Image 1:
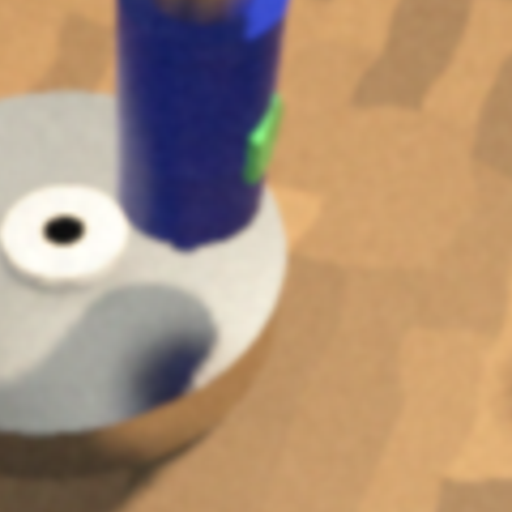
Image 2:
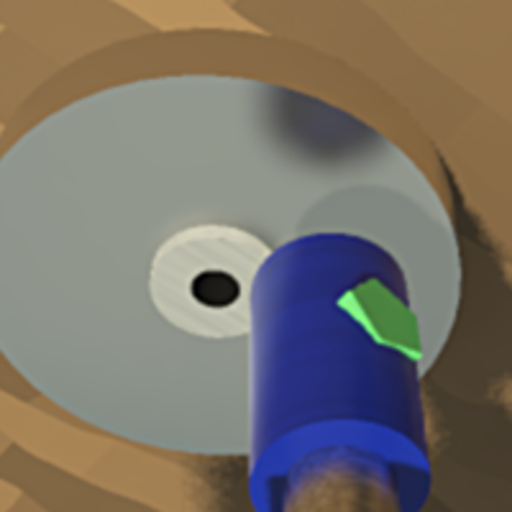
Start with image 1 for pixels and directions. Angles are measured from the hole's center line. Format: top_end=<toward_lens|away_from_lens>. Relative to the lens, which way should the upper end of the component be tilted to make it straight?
top_end=away_from_lens
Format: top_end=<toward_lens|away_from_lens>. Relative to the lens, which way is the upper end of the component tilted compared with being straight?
top_end=toward_lens
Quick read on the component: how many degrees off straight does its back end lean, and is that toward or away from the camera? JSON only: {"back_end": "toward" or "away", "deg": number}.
{"back_end": "toward", "deg": 2}
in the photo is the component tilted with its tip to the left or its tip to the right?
left
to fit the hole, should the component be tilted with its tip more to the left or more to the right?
right
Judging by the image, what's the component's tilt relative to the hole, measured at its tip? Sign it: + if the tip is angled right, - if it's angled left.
-2°
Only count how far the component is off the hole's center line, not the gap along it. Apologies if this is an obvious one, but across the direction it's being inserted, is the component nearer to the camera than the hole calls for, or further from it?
nearer
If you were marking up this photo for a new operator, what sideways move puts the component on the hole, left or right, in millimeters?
Left, 16.7 mm
